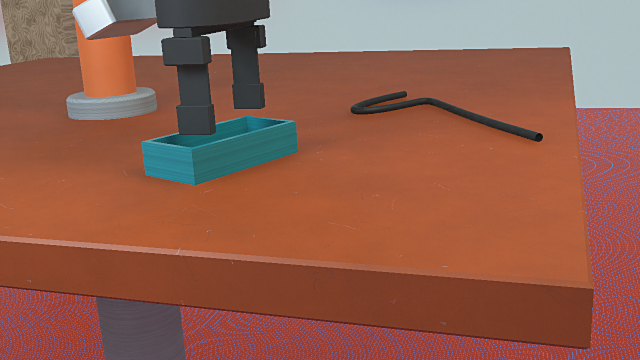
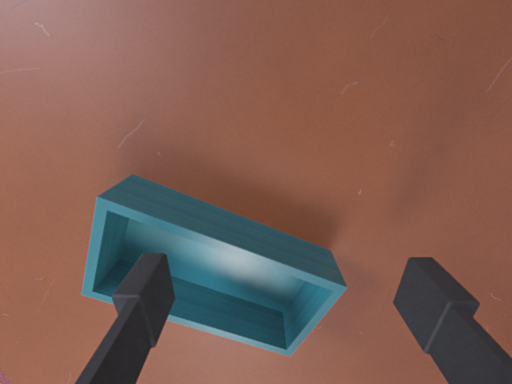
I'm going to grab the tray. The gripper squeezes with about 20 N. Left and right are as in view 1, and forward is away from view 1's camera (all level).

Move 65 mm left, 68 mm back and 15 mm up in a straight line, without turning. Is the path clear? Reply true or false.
true
